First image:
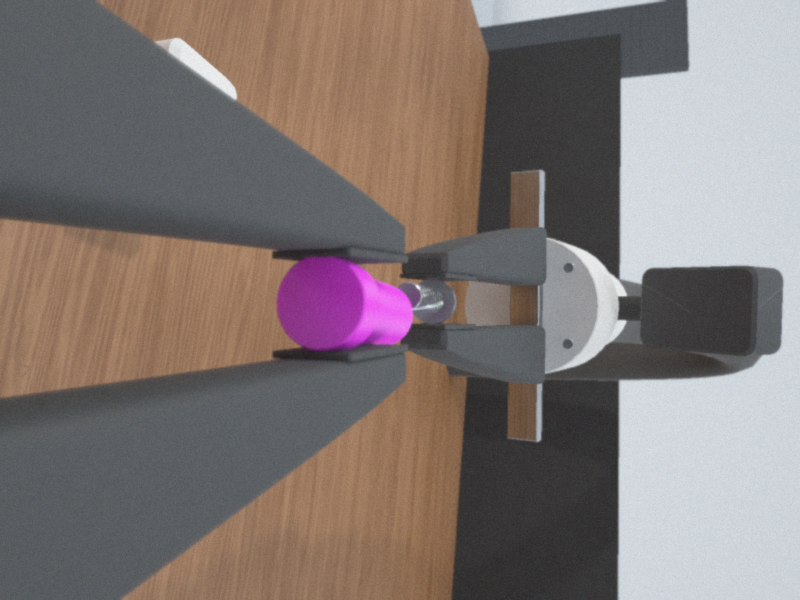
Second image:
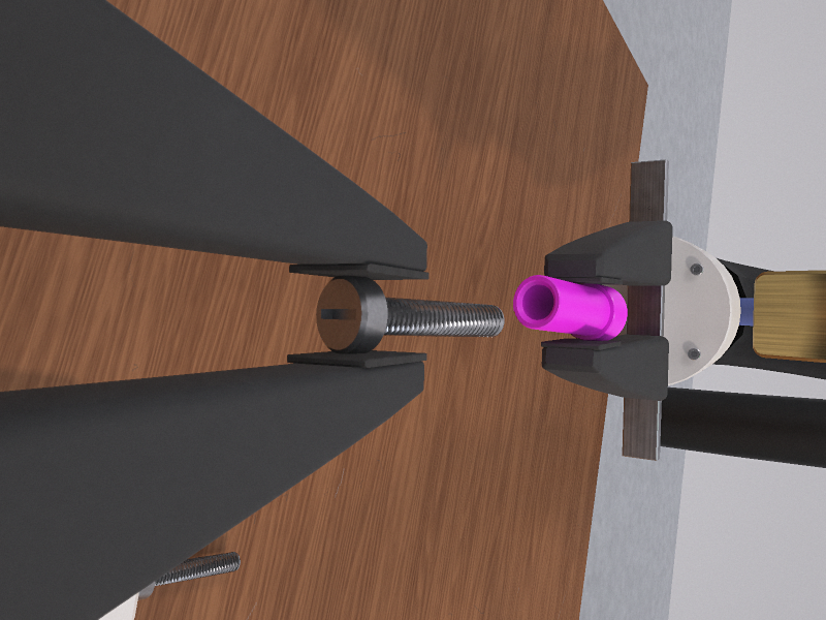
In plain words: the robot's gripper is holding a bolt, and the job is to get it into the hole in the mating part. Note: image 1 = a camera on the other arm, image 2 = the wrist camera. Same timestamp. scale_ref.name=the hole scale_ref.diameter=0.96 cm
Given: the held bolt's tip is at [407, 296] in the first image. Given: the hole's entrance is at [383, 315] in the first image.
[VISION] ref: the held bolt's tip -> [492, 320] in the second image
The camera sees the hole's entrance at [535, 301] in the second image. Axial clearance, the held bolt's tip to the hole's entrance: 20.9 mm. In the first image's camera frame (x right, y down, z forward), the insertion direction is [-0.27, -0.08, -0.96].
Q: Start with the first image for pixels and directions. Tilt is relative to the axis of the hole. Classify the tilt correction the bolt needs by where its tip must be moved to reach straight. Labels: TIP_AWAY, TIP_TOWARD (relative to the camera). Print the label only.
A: TIP_AWAY

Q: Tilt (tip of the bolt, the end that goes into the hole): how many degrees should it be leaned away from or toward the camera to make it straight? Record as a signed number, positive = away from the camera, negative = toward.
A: 4°

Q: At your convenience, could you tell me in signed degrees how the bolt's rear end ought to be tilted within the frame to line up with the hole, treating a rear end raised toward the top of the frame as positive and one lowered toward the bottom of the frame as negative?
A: -2°

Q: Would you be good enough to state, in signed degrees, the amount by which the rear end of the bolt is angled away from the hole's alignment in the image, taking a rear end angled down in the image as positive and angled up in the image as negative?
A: -2°
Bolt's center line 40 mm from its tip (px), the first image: [430, 301]
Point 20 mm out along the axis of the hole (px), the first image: [404, 319]
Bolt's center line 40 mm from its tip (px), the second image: [369, 315]
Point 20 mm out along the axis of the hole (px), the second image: [494, 294]
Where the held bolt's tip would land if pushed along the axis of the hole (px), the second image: [535, 326]
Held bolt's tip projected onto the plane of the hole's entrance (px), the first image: [385, 288]

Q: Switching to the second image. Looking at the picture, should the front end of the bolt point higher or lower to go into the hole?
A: lower
